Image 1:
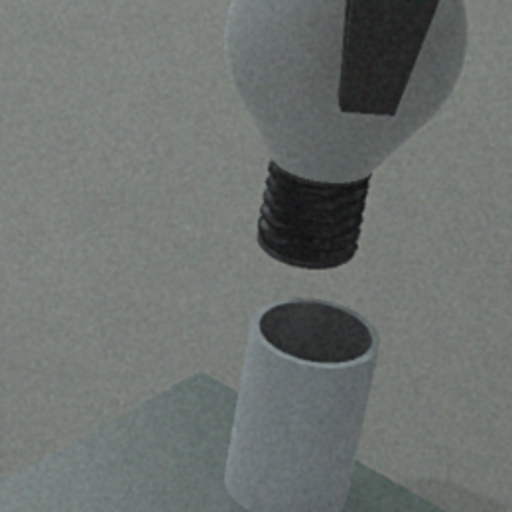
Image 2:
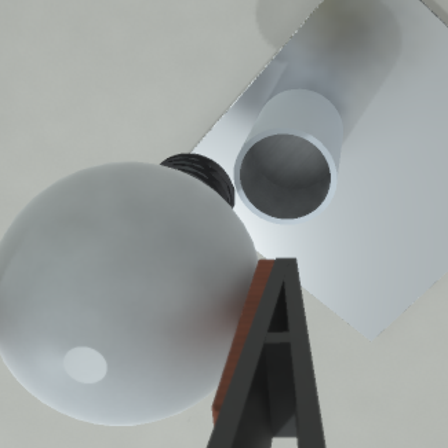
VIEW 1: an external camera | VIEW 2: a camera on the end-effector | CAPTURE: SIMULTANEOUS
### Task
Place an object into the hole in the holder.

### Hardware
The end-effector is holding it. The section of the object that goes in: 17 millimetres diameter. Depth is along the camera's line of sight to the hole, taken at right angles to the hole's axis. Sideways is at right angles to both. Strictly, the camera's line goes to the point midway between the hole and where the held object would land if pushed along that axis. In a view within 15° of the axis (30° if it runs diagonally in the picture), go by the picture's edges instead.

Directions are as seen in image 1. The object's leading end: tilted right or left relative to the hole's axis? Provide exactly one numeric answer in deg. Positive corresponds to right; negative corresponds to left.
0

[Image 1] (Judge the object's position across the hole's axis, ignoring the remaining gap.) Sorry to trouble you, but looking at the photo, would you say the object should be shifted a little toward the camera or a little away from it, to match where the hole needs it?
toward

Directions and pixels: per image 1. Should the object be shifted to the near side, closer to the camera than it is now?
Yes

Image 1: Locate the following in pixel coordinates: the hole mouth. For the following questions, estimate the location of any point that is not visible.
(315, 331)

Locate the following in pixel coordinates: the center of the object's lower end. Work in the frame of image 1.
(305, 245)

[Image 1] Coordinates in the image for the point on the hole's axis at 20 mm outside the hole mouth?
(336, 226)

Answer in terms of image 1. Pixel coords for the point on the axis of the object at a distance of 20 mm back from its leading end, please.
(325, 141)

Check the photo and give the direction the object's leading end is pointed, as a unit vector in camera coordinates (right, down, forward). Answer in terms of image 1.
[-0.02, 0.85, 0.53]

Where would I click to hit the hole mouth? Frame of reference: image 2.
(285, 177)

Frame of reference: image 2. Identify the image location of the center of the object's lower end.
(192, 192)

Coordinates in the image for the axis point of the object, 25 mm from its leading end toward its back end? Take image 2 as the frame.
(157, 249)

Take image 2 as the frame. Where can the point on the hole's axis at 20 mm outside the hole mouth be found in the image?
(272, 217)

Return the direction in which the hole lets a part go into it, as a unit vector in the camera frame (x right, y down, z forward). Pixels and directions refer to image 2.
[0.03, -0.38, 0.93]

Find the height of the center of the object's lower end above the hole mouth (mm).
6.0

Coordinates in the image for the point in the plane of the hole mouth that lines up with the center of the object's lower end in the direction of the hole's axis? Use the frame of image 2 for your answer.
(199, 181)

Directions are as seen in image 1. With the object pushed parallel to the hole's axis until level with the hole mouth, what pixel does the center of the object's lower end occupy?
(299, 275)
